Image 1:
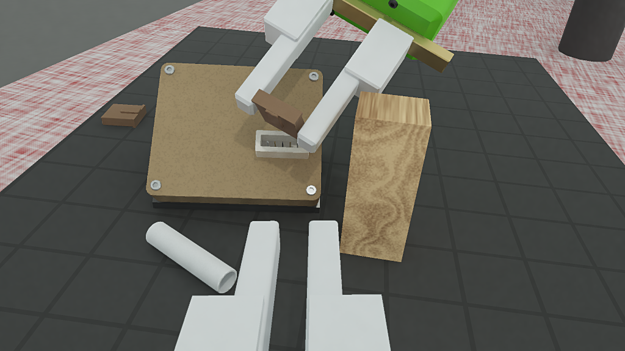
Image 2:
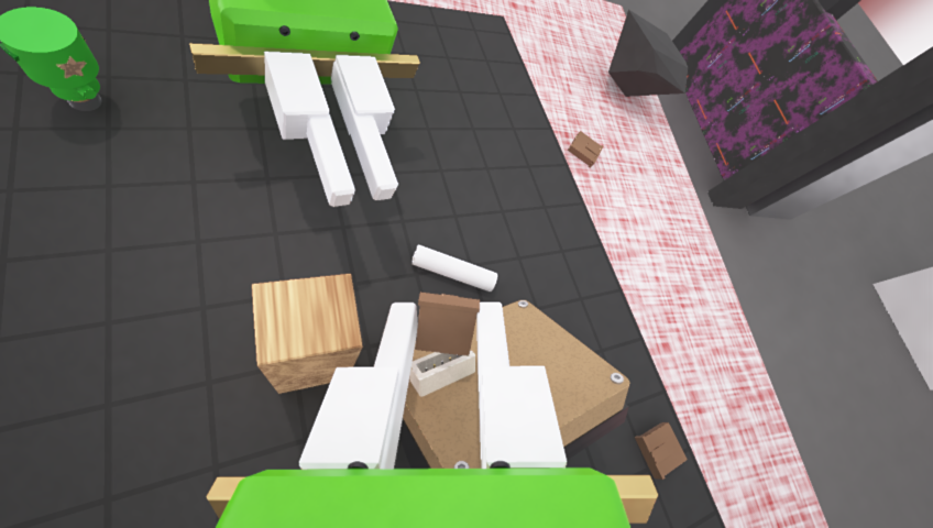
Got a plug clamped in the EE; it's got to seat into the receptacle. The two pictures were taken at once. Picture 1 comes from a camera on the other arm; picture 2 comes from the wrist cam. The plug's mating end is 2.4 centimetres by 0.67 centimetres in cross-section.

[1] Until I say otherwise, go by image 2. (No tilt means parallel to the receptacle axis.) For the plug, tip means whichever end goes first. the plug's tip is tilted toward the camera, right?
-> yes

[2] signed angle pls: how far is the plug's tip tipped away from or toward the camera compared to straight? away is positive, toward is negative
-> -4°

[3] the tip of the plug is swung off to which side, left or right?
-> left

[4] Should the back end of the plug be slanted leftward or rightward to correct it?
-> It should be slanted leftward.

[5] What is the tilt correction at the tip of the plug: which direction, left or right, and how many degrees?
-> Right, 10°

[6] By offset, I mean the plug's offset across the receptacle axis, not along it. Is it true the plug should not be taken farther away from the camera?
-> No

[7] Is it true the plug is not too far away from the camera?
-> Yes

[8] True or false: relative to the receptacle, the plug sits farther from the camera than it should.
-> False

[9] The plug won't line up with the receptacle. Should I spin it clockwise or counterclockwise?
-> Spin it 32° counterclockwise.

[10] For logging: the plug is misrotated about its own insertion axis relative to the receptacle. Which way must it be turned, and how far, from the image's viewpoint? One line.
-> counterclockwise 32 degrees

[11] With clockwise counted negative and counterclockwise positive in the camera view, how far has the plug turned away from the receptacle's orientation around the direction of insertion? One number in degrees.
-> -32°
